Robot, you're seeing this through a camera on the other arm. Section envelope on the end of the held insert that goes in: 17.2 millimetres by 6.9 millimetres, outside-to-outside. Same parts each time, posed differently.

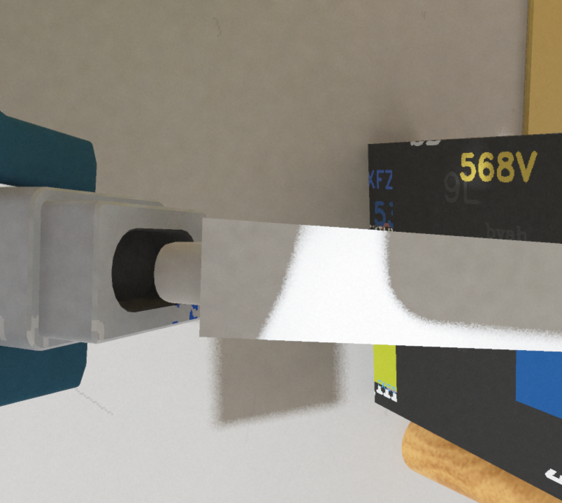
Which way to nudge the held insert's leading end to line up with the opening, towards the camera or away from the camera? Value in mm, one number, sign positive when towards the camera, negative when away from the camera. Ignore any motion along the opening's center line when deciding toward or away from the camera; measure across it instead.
0.0
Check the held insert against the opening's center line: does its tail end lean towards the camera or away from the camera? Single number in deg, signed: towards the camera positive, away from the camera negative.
0.0
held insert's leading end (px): (190, 270)
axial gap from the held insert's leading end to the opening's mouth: 4.3 mm

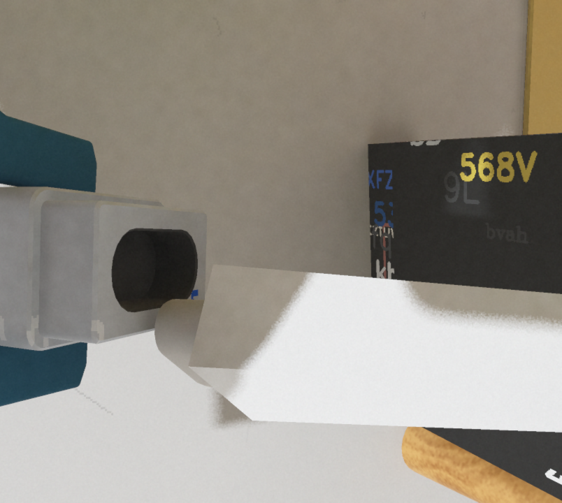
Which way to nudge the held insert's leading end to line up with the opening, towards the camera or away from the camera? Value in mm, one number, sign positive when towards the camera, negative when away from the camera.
3.7
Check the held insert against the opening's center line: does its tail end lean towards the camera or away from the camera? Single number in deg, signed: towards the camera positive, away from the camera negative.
0.5
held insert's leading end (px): (186, 344)
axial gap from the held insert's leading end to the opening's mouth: 2.7 mm

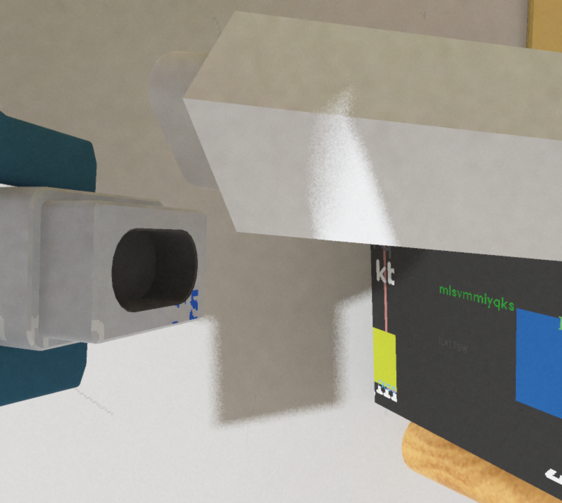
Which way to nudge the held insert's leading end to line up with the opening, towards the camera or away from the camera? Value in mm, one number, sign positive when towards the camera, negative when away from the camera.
-6.3
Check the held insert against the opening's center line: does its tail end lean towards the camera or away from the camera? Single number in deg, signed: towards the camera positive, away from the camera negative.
0.8
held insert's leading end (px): (181, 123)
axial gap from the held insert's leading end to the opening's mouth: 6.7 mm

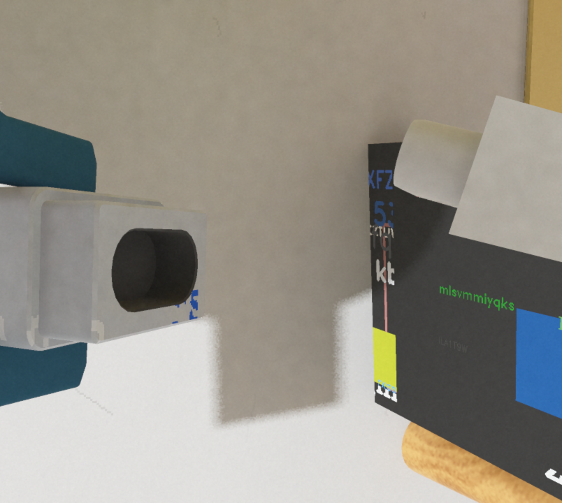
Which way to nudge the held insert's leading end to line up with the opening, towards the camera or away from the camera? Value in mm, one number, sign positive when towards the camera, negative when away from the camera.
0.8
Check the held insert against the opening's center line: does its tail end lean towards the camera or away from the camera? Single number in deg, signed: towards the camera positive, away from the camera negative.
-0.8
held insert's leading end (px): (412, 159)
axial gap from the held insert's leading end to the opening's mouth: 29.8 mm

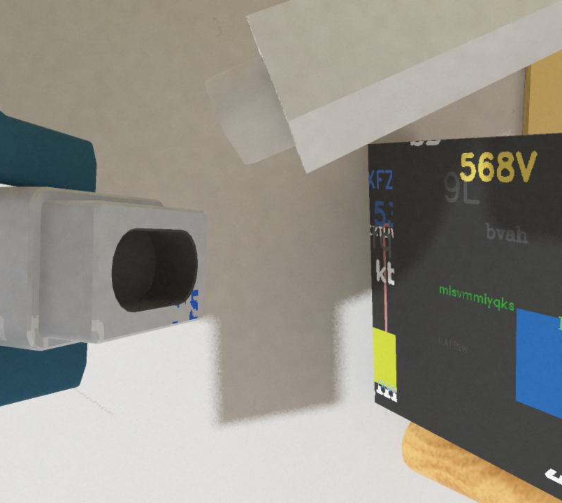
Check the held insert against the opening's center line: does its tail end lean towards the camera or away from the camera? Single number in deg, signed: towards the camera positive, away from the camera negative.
-18.0
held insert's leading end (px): (226, 126)
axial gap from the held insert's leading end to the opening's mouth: 8.9 mm
